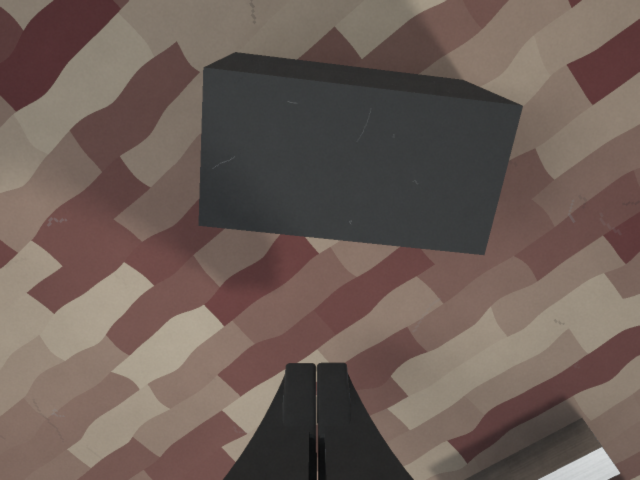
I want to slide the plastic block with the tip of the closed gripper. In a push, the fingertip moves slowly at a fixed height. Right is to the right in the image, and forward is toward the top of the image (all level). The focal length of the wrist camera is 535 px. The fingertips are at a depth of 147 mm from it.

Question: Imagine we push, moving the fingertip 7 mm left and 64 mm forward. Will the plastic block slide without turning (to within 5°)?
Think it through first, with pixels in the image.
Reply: The push goes from (316, 386) to (286, 159).
In the image, it goes mostly up.
The center of mass is at (347, 143). Projected to the push's height, it's at (349, 150).
The push's line passes left of the center of mass.
Pushing up, left of the center of mass, turns it clockwise.
Answer: No

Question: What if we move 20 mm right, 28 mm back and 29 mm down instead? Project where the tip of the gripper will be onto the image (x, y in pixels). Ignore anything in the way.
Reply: (374, 399)
